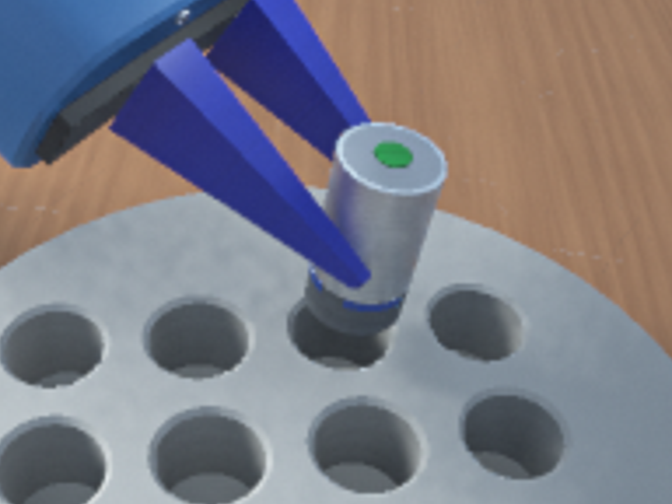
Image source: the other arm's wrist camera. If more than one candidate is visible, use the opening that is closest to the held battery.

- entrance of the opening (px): (342, 328)
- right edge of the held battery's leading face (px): (401, 309)
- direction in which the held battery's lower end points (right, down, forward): [-0.16, 0.63, 0.76]

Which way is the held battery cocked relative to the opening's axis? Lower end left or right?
left

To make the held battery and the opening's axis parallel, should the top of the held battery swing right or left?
left

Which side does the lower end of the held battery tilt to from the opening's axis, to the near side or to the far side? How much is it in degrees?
0°

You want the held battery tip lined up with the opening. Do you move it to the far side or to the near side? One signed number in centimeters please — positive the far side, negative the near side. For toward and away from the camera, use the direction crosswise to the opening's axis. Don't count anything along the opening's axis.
-0.1
